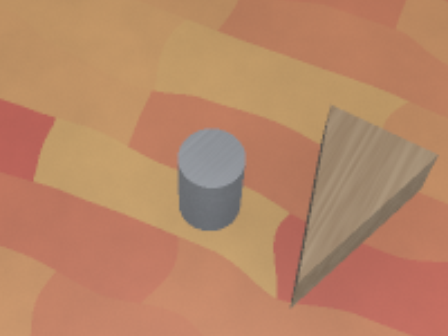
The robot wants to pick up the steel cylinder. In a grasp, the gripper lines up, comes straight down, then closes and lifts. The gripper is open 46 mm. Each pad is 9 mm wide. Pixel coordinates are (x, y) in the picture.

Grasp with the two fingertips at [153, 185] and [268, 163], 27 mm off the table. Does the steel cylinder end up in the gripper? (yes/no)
yes
